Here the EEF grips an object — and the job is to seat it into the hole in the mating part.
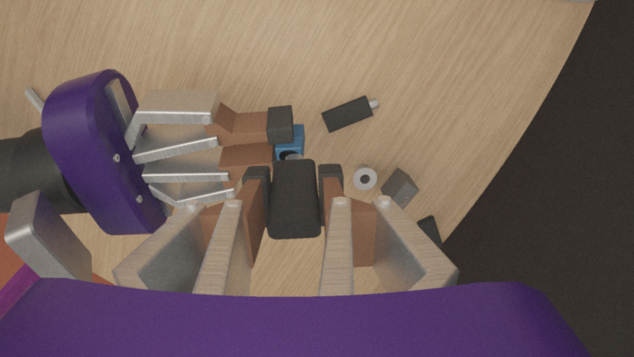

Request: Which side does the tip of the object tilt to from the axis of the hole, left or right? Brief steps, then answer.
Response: Tip at x=294, y=159
50 mm back along its center line: x=294, y=220
If it were straight, that would be at x=286, y=233
The difference has a component of 6.2 px right
At about 2.35 px/mm, that's 6.2 / 2.35 = 2.6 mm
Its tail end leans asin(2.6 / 50) = 3° that way, so its tip points left
=> left
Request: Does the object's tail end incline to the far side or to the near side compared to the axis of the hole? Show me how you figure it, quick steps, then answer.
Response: If it were straight, the object would be seen about 40° from end-on
It's seen about 30° from end-on
Its tail end leans 40 - 30 = 10° to the near side, so its tip points to the far side
=> near side
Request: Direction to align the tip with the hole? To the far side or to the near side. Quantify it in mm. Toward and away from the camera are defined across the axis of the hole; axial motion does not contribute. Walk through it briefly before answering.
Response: Tip at x=294, y=159, hole at x=289, y=156
Gap along the axis ≈ 2.6 mm
Pushed straight in, it lands at x=295, y=156
Its miss has a component of 0.9 px to the near side
Scale that way ≈ 1.39 px/mm
Offset = 0.9 / 1.39 = 0.6 mm
=> far side, 0.6 mm
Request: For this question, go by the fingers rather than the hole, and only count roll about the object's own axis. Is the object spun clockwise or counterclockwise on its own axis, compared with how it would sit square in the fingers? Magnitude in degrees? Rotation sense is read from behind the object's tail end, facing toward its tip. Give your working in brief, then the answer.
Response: Across its tip, its midline runs from x=285, y=159 to x=303, y=158
Square in the fingers, that would run from x=285, y=159 to x=303, y=159
So it's rolled about 0°
=> 0°
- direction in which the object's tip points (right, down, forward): [-0.05, -0.56, 0.83]
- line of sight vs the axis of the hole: 40°
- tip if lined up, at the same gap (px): x=288, y=159
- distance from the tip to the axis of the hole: 3.3 mm
